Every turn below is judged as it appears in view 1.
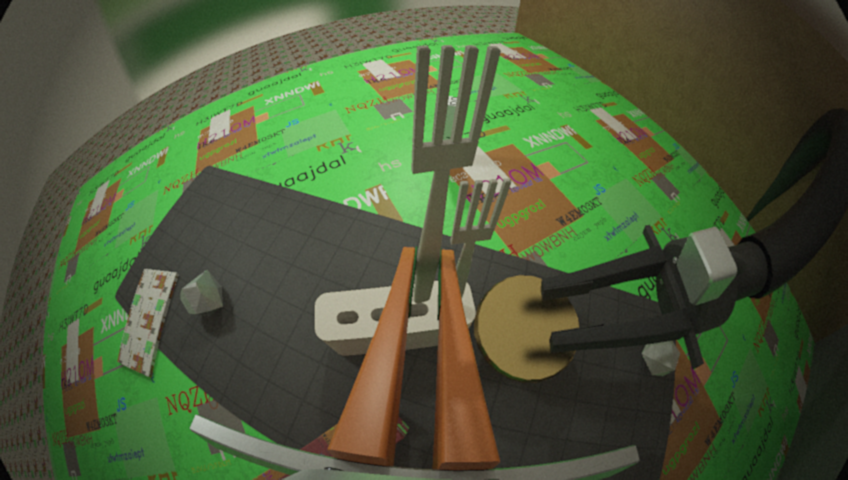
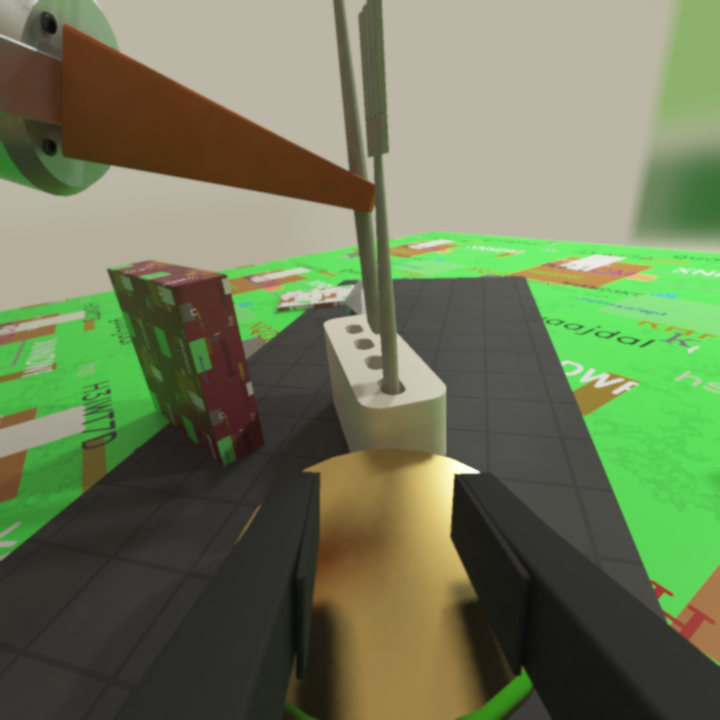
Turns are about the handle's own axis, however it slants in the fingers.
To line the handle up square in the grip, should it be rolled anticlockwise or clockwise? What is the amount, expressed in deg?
19° clockwise
